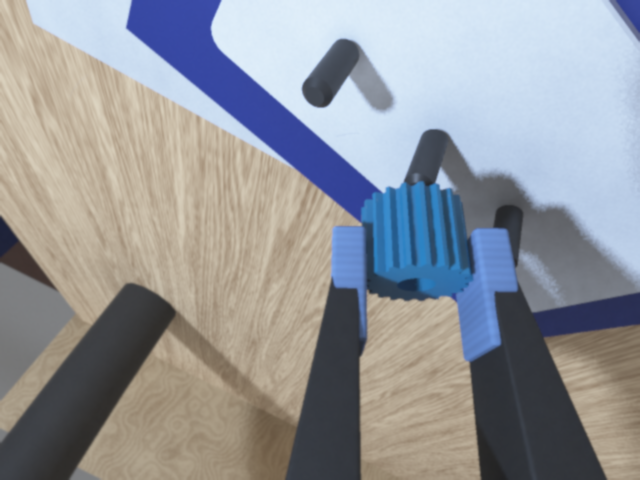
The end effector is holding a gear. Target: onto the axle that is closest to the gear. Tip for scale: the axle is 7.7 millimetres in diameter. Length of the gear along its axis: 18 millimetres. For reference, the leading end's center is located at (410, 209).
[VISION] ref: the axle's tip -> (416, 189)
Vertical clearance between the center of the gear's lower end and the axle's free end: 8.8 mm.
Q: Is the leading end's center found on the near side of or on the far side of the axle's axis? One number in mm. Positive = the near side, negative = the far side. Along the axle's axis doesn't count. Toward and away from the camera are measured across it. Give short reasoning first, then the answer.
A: Leading end at (410, 209), axle at (416, 189)
Gap along the axis ≈ 8.8 mm
Pushed straight on, it lands at (419, 184)
Its miss has a component of 5.3 px to the near side
Scale that way ≈ 3.01 px/mm
Offset = 5.3 / 3.01 = 1.8 mm
Answer: +1.8
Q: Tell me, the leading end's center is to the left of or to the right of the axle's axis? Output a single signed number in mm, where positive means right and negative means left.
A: +0.2
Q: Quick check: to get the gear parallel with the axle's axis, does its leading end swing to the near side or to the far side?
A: Far side
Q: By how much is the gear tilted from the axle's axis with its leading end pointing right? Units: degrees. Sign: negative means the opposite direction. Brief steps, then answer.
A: Leading end at (410, 209)
10 mm back along its center line: (413, 248)
If it were straight, that would be at (399, 241)
The difference has a component of 15.8 px right
At about 4.67 px/mm, that's 15.8 / 4.67 = 3.4 mm
Its tail end leans asin(3.4 / 10) = 20° that way, so its leading end points left
Answer: -20
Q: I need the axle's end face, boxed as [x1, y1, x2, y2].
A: [407, 182, 426, 196]
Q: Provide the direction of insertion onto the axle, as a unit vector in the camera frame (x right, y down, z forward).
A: [0.37, -0.74, 0.57]
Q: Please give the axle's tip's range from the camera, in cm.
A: 10.2 cm
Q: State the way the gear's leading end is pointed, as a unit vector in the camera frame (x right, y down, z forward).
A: [0.04, -0.89, 0.45]
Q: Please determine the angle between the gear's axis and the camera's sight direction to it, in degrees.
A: 59
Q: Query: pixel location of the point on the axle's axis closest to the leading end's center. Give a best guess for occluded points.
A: (408, 214)
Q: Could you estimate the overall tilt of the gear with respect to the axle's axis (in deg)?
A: 22
